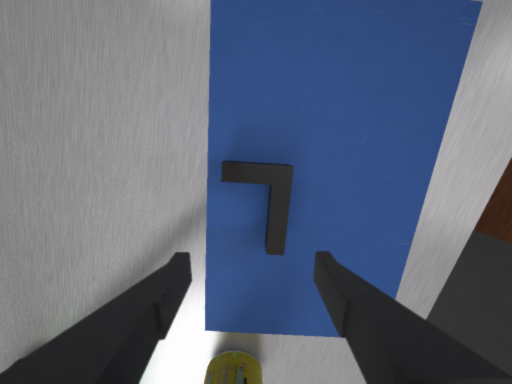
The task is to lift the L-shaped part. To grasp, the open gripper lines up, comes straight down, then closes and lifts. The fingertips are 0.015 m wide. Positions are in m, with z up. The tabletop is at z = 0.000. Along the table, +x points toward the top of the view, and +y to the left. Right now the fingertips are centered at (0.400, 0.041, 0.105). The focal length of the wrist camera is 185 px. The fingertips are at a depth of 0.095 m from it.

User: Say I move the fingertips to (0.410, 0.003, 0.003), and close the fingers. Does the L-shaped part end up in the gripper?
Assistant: Yes
